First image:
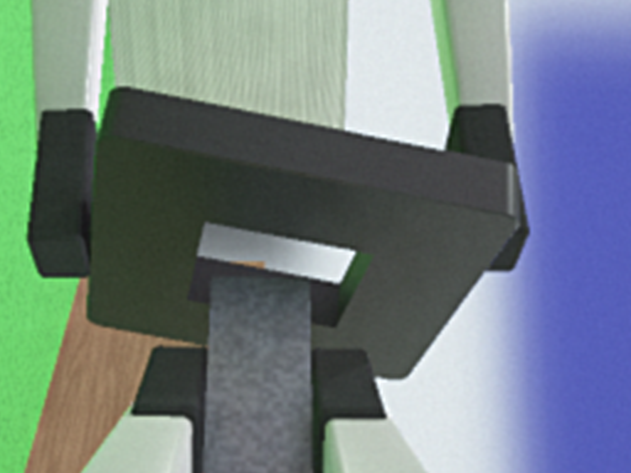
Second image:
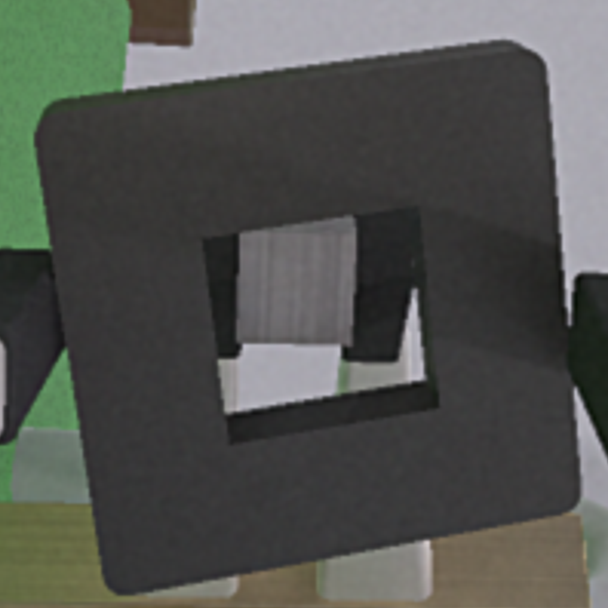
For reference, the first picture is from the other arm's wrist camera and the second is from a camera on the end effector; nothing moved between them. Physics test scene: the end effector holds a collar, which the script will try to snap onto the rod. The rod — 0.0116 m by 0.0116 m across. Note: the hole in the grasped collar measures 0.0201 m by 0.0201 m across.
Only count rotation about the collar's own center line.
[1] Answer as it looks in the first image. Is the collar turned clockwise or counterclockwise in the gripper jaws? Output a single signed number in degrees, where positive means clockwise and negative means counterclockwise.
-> 9
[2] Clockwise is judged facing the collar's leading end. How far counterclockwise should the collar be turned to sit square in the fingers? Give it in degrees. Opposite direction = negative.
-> 9
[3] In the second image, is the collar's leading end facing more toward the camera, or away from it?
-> Away
